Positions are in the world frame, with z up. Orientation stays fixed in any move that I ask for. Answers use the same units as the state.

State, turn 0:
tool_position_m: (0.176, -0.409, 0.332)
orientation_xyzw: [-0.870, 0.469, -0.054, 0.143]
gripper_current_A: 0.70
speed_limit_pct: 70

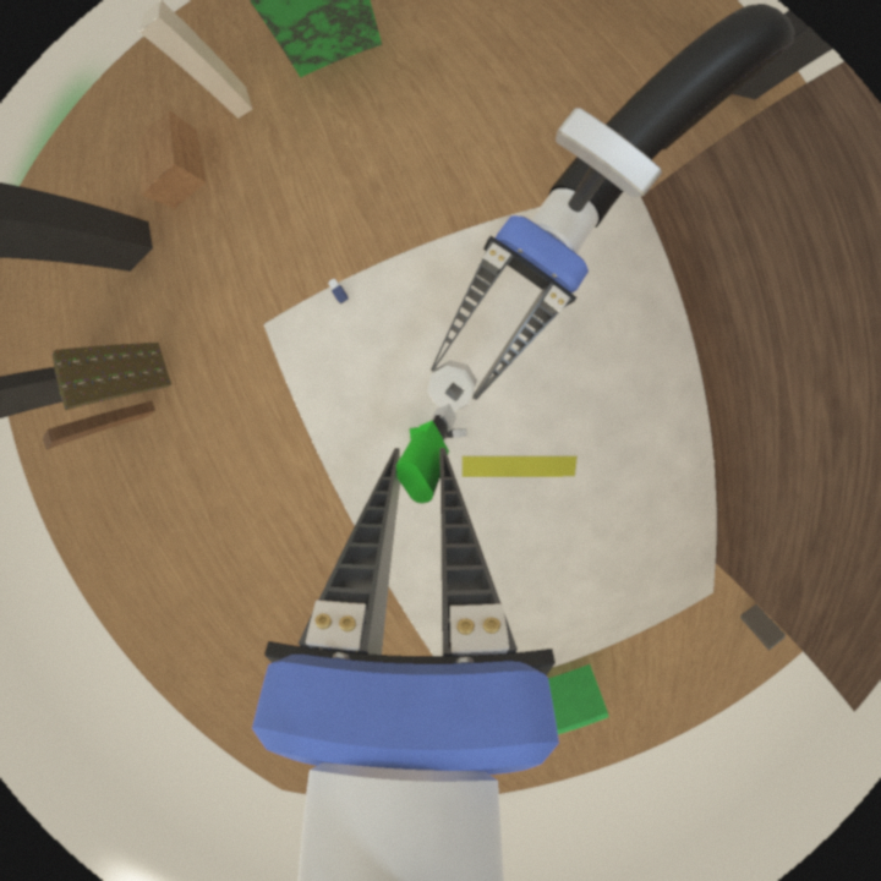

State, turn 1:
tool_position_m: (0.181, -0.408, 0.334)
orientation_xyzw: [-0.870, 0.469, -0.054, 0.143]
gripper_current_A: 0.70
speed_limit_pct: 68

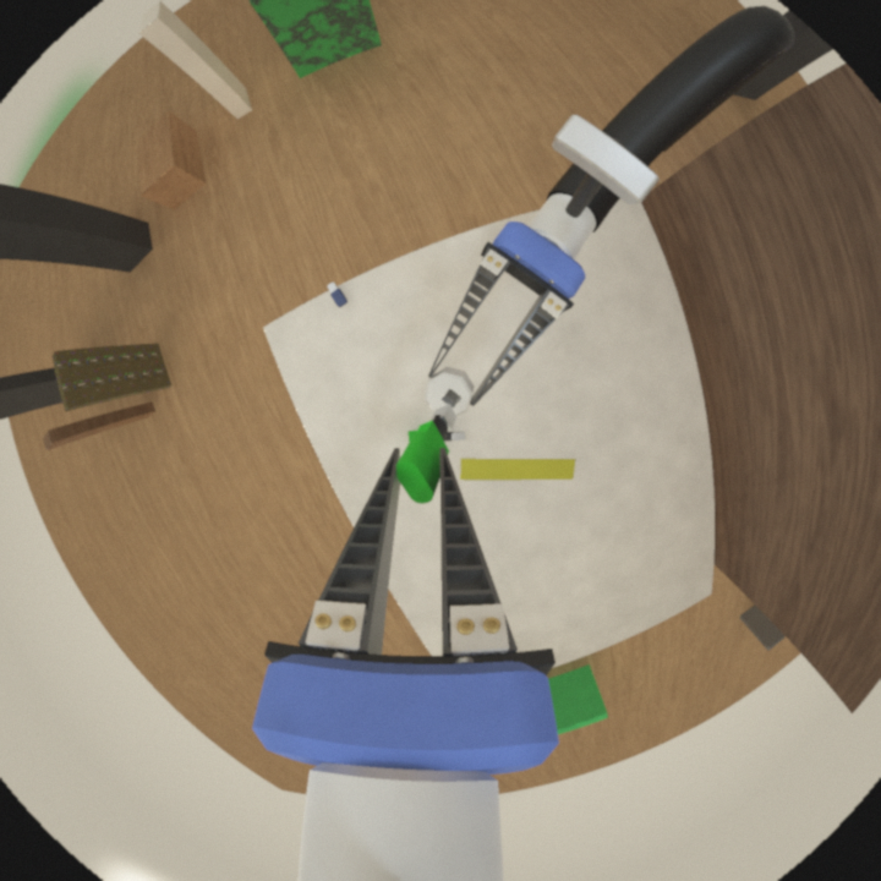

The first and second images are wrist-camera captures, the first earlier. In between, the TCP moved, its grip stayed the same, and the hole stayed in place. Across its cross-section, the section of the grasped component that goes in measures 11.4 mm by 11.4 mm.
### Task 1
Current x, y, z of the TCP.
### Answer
(0.181, -0.408, 0.334)
